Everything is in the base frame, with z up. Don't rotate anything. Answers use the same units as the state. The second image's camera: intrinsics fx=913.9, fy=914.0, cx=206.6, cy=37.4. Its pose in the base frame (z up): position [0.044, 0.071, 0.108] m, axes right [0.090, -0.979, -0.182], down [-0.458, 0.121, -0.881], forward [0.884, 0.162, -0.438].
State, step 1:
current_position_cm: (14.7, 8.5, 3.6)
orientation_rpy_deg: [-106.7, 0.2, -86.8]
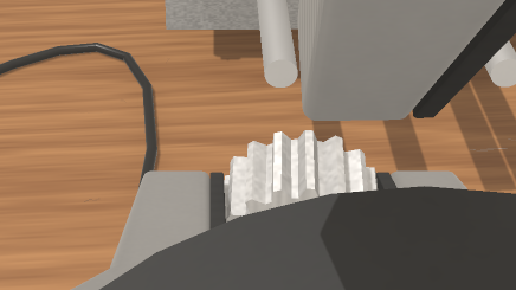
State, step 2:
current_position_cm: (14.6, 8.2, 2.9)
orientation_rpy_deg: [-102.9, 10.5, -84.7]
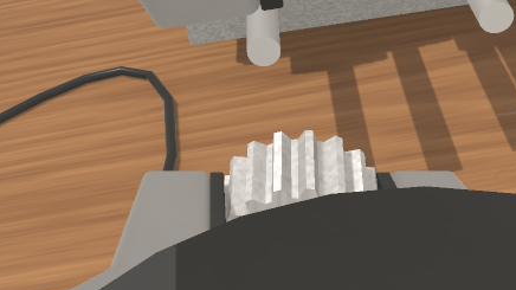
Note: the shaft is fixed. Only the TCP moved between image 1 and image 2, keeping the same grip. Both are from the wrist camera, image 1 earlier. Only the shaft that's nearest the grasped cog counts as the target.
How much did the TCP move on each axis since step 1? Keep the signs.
(-0.1, -0.3, -0.7)

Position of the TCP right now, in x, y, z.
(14.6, 8.2, 2.9)
